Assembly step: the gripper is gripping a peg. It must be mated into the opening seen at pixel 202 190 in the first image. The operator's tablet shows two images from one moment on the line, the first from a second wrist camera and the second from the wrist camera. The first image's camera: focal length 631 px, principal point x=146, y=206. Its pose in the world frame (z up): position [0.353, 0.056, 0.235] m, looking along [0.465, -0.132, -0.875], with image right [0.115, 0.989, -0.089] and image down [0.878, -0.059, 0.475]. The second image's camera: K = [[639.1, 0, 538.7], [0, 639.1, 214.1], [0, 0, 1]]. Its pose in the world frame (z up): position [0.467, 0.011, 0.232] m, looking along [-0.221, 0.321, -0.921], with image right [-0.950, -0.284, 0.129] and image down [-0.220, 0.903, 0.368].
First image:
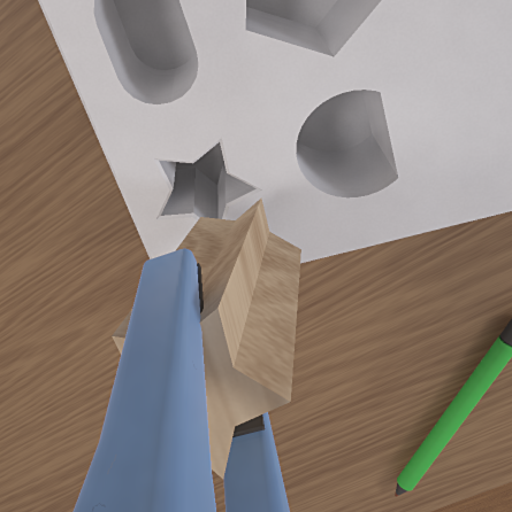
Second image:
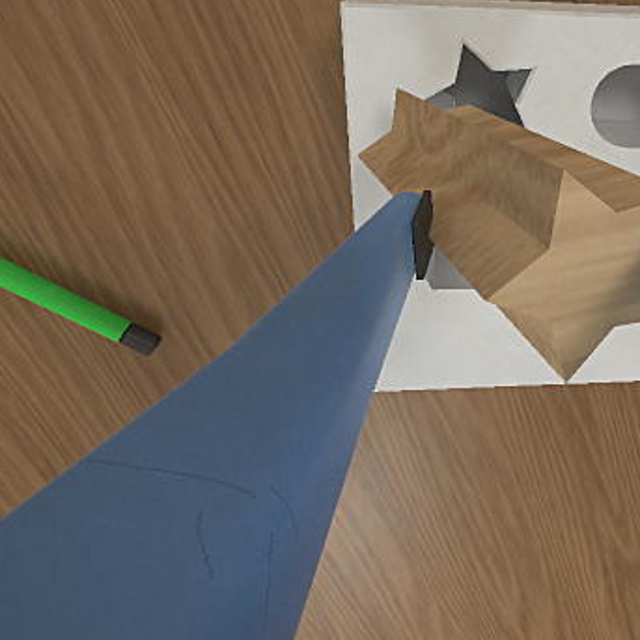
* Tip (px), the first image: x=245, y=248
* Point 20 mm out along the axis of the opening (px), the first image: x=201, y=219
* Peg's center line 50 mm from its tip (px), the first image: x=224, y=303
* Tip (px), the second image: x=422, y=147
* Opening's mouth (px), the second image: x=482, y=104
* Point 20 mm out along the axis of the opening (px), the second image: x=485, y=119
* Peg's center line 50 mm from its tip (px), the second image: x=487, y=194
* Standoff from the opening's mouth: 15.4 mm
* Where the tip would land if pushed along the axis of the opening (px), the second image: x=424, y=133
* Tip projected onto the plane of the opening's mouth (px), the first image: x=243, y=224
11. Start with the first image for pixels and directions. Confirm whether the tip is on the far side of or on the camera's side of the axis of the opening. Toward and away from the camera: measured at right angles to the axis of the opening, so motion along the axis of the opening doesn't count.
Far side
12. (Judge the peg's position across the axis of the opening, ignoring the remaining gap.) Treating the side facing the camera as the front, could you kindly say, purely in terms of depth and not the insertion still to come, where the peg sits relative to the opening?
Behind it
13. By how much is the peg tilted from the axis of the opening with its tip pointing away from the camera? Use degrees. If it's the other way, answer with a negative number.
+16
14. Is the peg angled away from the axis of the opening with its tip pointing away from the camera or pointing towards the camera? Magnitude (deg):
Away, 16 deg
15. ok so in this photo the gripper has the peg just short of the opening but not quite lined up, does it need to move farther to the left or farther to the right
farther to the left
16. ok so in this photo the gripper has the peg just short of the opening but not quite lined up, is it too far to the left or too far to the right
too far to the right
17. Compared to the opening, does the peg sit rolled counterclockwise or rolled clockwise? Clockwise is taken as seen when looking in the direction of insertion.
Counterclockwise
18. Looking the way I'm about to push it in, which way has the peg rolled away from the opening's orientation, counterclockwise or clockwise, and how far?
Counterclockwise, 3°.
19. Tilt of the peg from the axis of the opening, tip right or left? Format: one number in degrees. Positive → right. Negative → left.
+8
